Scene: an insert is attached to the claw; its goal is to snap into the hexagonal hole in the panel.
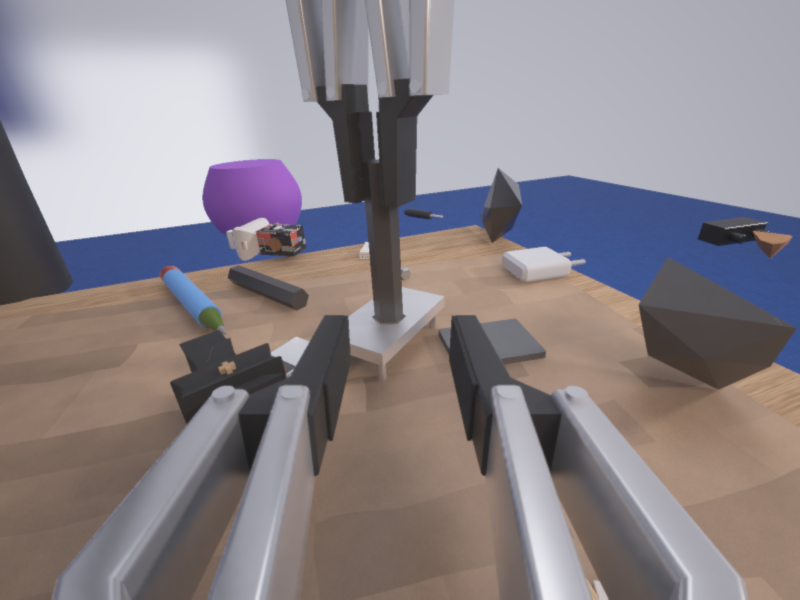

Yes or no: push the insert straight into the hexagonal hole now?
Yes. It's lined up and straight, so push it straight in.
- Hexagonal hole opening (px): [388, 316]
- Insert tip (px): [388, 316]
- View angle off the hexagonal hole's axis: 60°
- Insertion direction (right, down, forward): [0.04, 0.89, 0.46]
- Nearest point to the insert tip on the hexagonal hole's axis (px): [388, 316]
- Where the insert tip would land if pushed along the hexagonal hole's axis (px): [388, 316]
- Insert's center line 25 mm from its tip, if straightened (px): [386, 277]
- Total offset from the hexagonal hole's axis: 0.0 mm
